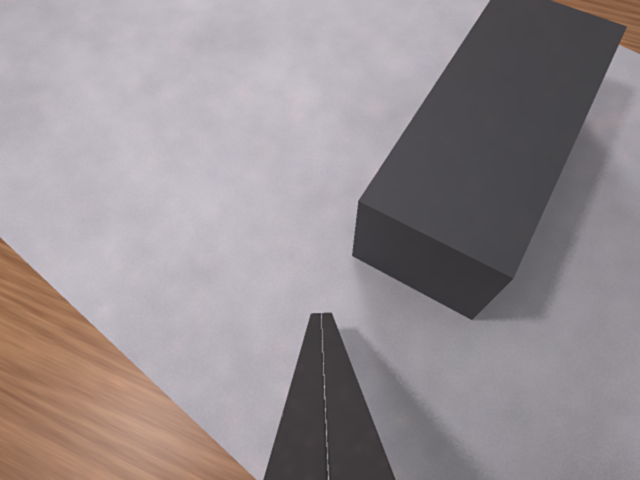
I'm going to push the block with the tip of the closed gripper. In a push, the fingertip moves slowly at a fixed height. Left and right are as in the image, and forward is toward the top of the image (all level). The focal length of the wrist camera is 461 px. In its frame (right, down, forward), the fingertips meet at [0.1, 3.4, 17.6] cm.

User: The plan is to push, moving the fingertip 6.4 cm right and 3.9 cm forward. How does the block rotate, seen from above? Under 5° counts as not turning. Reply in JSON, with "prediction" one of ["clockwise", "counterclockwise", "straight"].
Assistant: {"prediction": "counterclockwise"}

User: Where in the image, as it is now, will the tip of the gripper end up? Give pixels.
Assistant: [475, 235]

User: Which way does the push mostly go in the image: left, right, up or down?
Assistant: right

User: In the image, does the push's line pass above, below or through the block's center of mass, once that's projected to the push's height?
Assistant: Below it
